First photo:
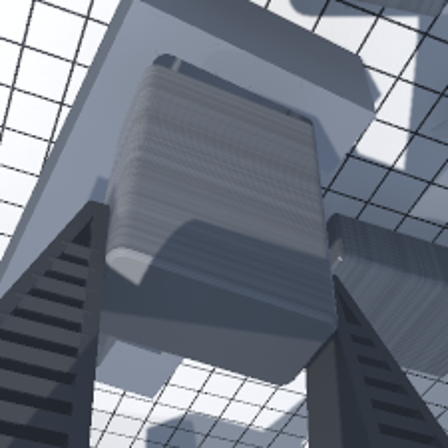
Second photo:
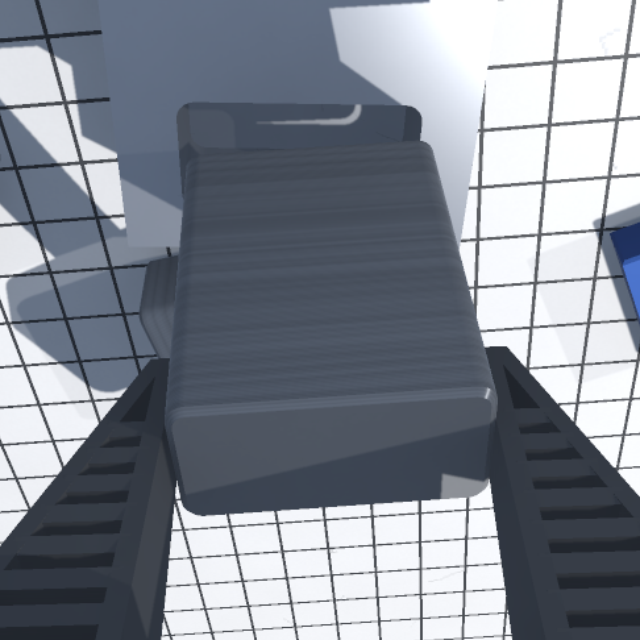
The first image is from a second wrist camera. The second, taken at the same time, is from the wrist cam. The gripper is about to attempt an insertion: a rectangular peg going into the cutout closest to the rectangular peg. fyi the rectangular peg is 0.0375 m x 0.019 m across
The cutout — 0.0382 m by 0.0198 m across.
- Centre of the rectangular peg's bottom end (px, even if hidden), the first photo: (217, 129)
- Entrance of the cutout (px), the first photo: (220, 122)
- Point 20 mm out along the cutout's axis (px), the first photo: (220, 178)
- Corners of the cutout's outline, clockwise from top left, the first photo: (159, 49), (319, 123), (272, 186), (122, 122)
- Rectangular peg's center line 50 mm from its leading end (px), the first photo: (208, 305)
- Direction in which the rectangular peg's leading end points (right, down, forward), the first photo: [0.04, -0.67, 0.74]
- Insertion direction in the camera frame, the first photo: [0.01, -0.67, 0.74]
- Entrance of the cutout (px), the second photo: (299, 159)
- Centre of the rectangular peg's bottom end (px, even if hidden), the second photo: (312, 197)
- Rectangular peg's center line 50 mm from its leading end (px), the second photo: (331, 431)
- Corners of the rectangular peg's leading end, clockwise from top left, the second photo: (190, 157), (427, 141), (424, 235), (204, 250)
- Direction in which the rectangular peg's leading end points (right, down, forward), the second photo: [-0.06, -0.67, 0.74]
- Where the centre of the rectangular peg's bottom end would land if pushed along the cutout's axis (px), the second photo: (311, 173)
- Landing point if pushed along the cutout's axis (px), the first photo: (217, 110)
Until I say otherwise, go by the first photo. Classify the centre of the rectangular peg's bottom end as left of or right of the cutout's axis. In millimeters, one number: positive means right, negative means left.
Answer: -0.6
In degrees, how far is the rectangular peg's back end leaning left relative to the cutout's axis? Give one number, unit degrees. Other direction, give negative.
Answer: 1
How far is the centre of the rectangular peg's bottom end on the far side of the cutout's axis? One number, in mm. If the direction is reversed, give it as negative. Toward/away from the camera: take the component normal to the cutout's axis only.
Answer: -3.1
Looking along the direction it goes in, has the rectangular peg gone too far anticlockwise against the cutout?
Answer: Yes
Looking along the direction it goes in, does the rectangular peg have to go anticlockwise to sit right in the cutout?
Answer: No
